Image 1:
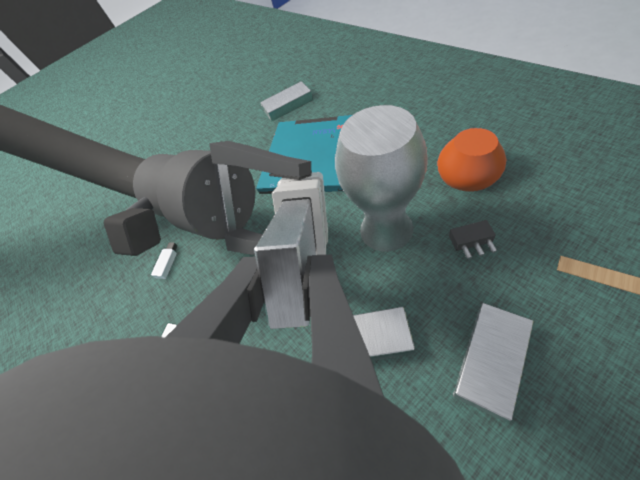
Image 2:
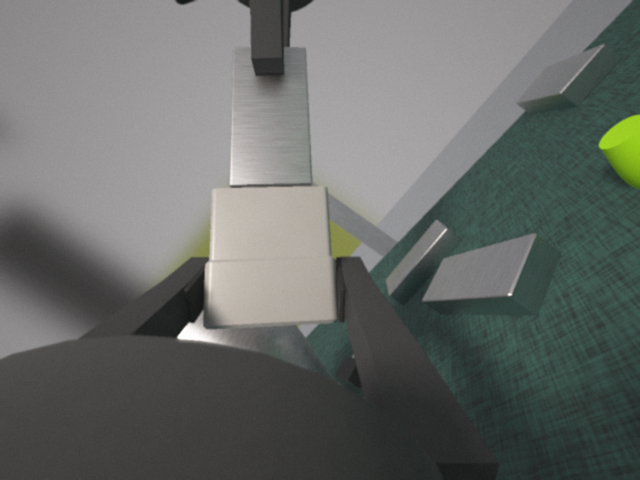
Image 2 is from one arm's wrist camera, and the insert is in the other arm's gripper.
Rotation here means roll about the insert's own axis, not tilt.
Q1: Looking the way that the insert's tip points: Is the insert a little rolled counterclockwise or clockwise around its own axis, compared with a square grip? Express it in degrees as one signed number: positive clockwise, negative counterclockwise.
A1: -3
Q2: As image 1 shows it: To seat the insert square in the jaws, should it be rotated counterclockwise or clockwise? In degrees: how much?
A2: Clockwise, 3 degrees
